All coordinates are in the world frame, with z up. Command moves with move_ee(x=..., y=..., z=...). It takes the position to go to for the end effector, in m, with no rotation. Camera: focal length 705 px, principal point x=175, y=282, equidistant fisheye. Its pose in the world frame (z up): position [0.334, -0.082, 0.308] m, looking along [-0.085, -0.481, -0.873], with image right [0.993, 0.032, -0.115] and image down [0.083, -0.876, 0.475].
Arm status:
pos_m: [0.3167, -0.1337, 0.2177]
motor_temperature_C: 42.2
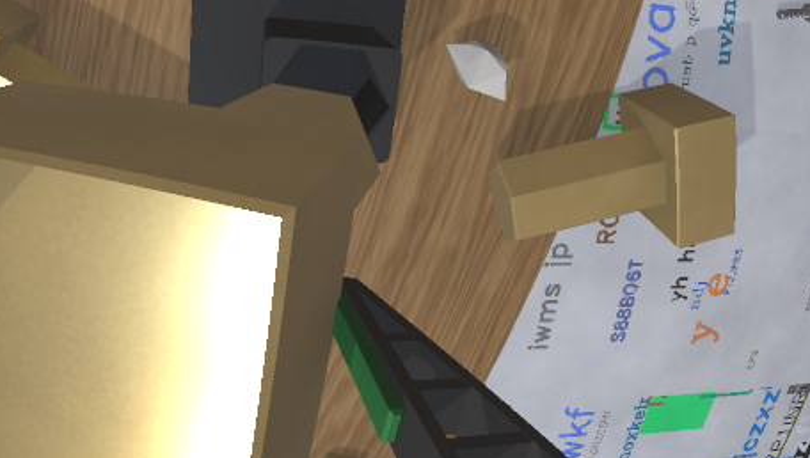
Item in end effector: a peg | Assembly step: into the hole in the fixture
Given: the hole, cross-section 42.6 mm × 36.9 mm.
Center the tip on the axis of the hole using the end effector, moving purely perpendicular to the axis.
move_ee(x=0.3290, y=-0.1347, z=0.2177)

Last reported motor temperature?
42.2 C

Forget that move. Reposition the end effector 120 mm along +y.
move_ee(x=0.3167, y=-0.0137, z=0.2177)
